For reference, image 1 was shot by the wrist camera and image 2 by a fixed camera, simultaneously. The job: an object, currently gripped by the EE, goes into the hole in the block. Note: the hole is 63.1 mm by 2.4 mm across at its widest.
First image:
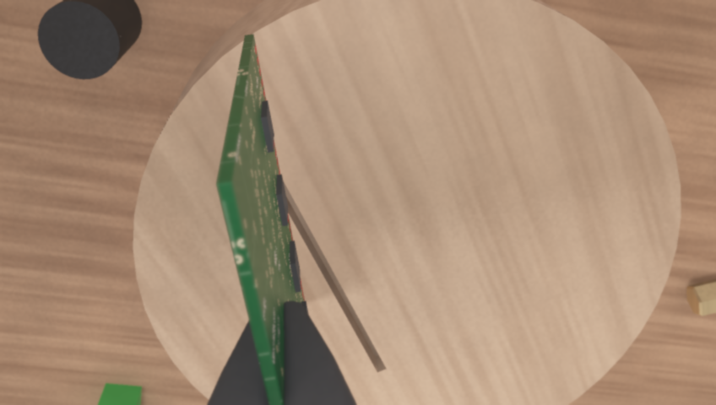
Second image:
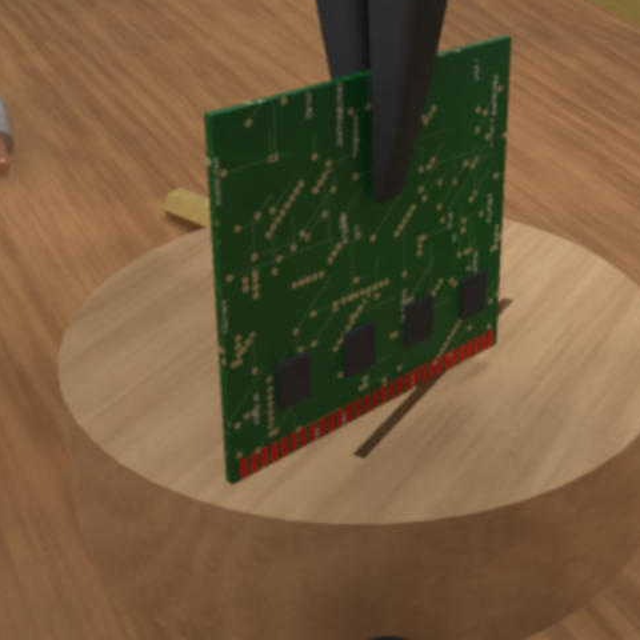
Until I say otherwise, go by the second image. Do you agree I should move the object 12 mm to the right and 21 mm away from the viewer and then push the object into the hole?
Not yet. Twist the object 17 degrees anticlockwise, as seen from its rear end. Then make that move, and slide it straight in.
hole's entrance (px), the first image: x=326, y=270
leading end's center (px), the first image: x=279, y=190
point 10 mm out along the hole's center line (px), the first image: x=327, y=295
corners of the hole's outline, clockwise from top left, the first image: x=254, y=153, x=265, y=148, x=386, y=368, x=376, y=371
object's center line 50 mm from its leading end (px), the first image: x=279, y=354
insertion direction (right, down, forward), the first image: [-0.08, -0.44, 0.90]
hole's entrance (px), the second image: x=441, y=368
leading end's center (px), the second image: x=375, y=406
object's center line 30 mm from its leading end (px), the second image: x=375, y=252
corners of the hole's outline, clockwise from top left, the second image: x=503, y=297, x=513, y=300, x=365, y=457, x=353, y=453
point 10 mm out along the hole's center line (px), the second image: x=443, y=324
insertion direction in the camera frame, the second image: [-0.08, 0.89, 0.45]
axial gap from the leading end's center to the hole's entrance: 6 mm
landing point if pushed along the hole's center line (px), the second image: x=375, y=432
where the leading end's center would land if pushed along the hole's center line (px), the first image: x=280, y=178
